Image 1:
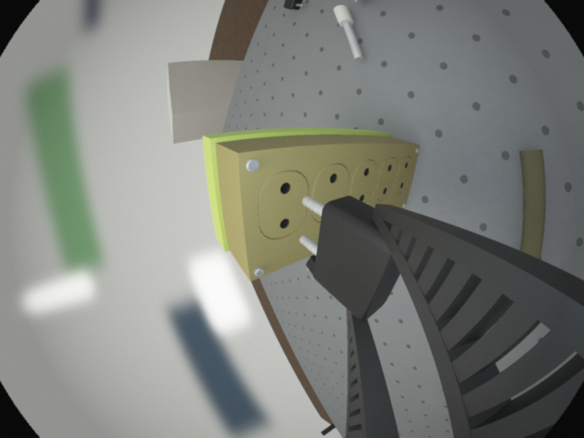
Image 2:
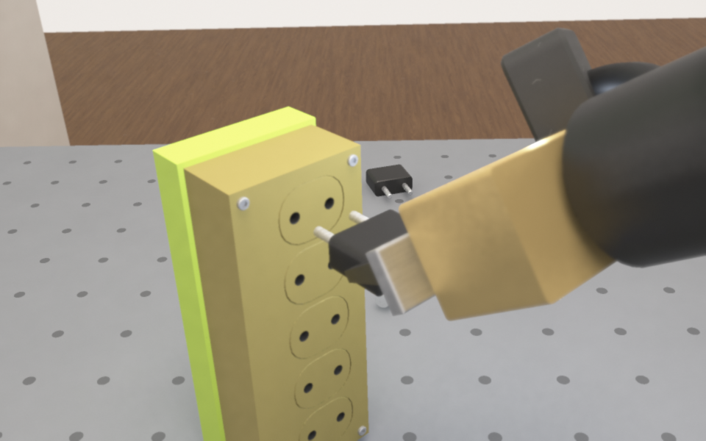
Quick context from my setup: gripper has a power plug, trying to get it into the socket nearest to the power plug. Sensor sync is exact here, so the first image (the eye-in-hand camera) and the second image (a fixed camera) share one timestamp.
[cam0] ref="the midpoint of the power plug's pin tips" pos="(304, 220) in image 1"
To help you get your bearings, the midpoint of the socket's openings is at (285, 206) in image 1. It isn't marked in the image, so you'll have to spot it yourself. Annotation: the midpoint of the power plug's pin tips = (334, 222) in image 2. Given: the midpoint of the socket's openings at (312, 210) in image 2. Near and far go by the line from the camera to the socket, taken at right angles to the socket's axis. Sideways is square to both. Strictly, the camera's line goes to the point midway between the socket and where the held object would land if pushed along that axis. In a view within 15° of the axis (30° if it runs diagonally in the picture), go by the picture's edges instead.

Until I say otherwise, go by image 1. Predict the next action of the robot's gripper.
It's lined up and straight, so guide it straight in.
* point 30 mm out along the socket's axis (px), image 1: (327, 237)
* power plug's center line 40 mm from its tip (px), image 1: (379, 274)
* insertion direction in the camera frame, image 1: [-0.57, -0.43, 0.70]
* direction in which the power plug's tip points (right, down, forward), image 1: [-0.57, -0.43, 0.70]
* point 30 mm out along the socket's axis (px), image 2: (358, 235)
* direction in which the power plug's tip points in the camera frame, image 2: [-0.66, -0.35, 0.67]
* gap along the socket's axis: 15.0 mm
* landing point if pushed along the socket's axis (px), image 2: (312, 210)
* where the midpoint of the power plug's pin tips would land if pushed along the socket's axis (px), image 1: (285, 206)
